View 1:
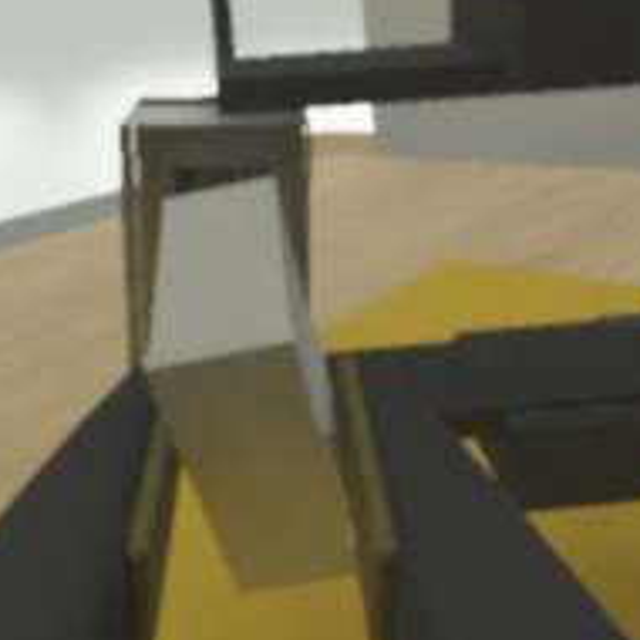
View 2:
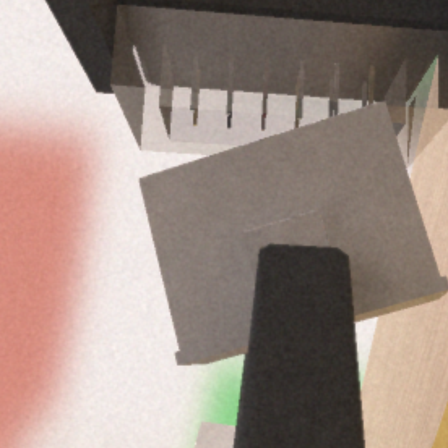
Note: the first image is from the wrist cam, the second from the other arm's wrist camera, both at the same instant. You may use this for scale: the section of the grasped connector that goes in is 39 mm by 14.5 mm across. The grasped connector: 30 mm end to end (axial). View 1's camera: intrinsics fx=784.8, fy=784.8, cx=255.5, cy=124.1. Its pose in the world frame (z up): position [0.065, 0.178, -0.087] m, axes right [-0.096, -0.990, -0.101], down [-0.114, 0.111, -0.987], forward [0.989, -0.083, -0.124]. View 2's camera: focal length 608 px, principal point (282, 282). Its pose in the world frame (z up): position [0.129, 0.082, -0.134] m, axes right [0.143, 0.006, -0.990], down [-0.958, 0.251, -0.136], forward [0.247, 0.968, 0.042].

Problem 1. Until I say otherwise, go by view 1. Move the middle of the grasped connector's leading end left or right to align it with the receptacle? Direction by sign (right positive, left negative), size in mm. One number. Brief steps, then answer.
Leading end at (252, 296), receptacle at (217, 293)
Gap along the axis ≈ 6.1 mm
Pushed straight in, it lands at (252, 278)
Its miss has a component of 33.9 px right
Scale that way ≈ 6.68 px/mm
Offset = 33.9 / 6.68 = 5.1 mm
So: -5.1
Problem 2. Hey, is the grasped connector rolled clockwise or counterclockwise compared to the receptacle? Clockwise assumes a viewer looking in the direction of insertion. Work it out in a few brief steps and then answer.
Across its leading end, its midline runs from (202, 306) to (302, 286)
Matched to the receptacle, that would run from (200, 298) to (303, 295)
So it's rolled about 13° counterclockwise
So: Counterclockwise
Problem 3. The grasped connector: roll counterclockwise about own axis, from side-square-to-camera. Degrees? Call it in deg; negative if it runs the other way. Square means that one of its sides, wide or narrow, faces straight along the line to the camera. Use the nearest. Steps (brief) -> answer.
Across its leading end, its midline runs from (202, 306) to (302, 286)
Square to the camera, that would run from (201, 299) to (303, 293)
So it's rolled about 10° counterclockwise
So: 10
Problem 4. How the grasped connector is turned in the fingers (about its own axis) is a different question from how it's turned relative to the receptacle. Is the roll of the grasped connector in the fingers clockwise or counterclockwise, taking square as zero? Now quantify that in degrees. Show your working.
Across its leading end, its midline runs from (202, 306) to (302, 286)
Square in the fingers, that would run from (200, 298) to (303, 294)
So it's rolled about 12° counterclockwise
So: 12° counterclockwise
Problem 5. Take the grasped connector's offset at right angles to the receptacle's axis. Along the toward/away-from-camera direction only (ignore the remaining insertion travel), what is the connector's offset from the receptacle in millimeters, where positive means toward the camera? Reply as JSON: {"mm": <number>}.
{"mm": 2.8}
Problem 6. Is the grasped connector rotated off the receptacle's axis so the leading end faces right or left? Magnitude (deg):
4° left
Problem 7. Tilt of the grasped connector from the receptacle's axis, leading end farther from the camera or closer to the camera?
Closer
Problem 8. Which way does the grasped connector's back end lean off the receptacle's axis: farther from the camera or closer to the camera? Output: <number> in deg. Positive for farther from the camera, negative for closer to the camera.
17
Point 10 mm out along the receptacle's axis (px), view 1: (213, 325)
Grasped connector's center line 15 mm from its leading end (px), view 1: (256, 379)
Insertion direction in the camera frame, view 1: [0.01, -0.22, 0.98]
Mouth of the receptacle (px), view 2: (280, 132)
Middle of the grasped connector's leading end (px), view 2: (266, 155)
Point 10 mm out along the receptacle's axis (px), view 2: (278, 188)
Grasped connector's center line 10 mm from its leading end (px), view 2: (282, 212)
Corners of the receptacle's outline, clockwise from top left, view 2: (158, 105), (405, 123), (383, 155), (169, 141)
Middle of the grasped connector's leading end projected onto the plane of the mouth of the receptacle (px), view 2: (268, 119)
